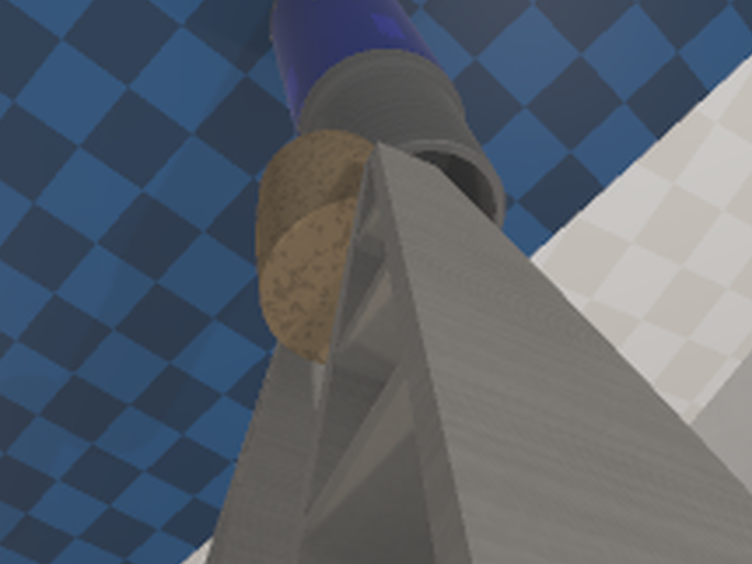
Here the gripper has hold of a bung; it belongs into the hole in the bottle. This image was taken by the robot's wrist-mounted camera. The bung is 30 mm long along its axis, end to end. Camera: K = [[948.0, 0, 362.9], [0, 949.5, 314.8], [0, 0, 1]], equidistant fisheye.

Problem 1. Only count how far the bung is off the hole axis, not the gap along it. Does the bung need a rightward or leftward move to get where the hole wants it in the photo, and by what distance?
Rightward, 13.8 mm
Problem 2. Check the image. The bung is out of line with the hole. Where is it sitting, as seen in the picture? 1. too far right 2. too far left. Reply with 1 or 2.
2
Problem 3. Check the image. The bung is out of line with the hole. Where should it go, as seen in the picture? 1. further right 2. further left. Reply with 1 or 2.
1
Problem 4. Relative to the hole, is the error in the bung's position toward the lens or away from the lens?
Toward the lens
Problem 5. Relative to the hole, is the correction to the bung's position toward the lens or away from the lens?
Away from the lens
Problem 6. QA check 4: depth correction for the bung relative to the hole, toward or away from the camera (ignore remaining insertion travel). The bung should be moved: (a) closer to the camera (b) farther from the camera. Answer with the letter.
b
